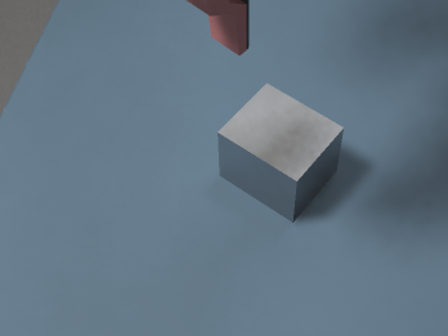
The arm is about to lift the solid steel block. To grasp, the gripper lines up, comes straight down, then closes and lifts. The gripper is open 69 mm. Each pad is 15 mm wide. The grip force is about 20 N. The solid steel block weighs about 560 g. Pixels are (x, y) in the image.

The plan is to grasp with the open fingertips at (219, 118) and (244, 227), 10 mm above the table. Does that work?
No
